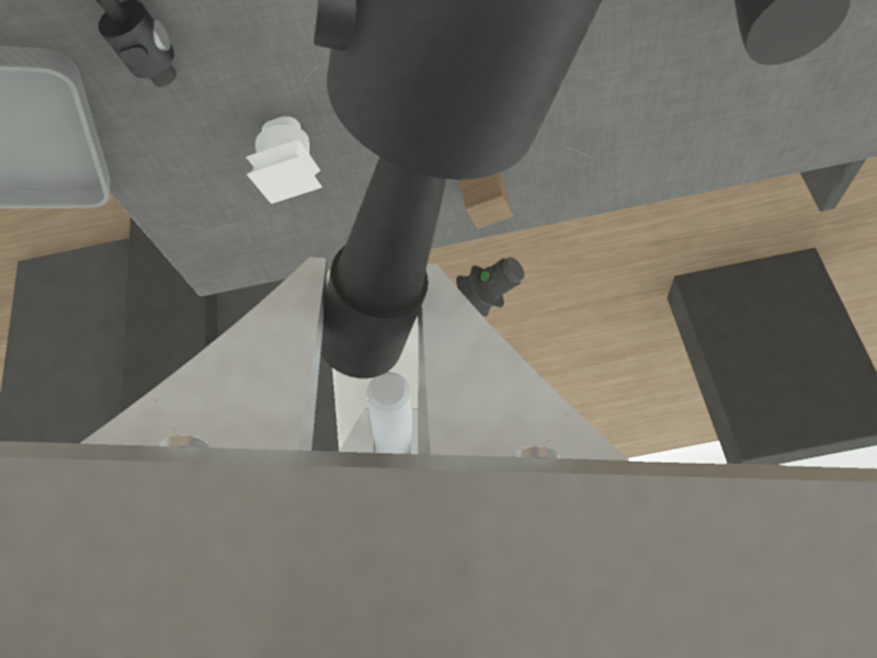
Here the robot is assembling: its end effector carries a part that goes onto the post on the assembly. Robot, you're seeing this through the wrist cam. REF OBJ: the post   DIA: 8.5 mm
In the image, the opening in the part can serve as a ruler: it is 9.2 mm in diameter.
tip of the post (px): x=388, y=389
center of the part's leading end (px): x=360, y=341
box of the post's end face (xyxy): [371, 374, 404, 405]
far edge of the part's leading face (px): x=355, y=305
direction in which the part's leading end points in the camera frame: [-0.24, 0.51, 0.82]
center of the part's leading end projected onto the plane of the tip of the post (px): x=367, y=384
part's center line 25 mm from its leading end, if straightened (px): x=347, y=260
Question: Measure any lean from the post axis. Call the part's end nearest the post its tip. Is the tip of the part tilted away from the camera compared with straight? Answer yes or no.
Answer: no
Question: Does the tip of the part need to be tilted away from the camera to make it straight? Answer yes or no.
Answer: yes
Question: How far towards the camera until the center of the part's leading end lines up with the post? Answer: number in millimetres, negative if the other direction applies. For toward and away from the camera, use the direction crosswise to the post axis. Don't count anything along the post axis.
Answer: 2
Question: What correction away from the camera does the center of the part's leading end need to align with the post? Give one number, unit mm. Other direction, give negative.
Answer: -2
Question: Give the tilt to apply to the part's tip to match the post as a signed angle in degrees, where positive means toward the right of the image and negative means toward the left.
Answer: +13°
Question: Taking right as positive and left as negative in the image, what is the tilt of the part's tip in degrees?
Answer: -13°
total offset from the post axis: 4 mm
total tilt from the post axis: 13°
